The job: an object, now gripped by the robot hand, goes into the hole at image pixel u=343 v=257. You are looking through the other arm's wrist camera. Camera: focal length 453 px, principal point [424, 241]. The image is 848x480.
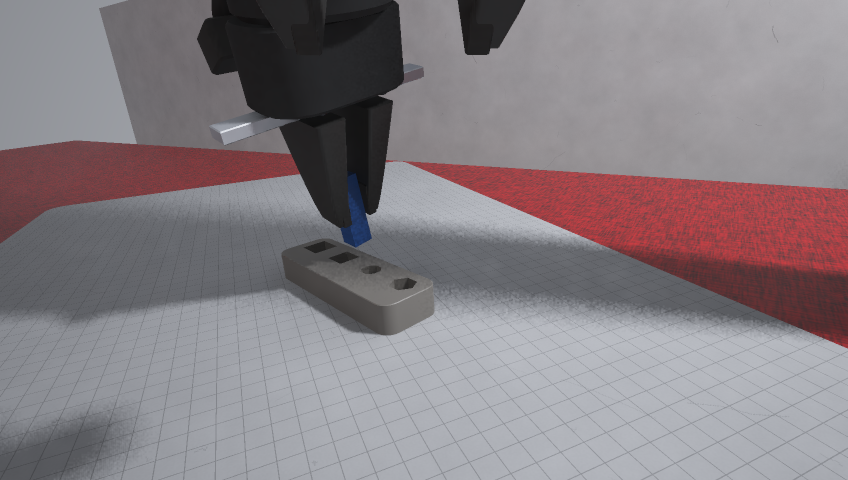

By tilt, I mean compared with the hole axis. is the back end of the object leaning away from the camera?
no

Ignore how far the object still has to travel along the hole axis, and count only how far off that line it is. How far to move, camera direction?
4.6 mm away from the camera.

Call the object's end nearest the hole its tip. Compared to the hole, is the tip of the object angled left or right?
Right.

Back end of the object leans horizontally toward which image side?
Left

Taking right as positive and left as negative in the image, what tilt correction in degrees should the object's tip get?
-7°

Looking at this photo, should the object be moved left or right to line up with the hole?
It should be moved left.

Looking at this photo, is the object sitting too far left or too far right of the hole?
It's sitting too far right.
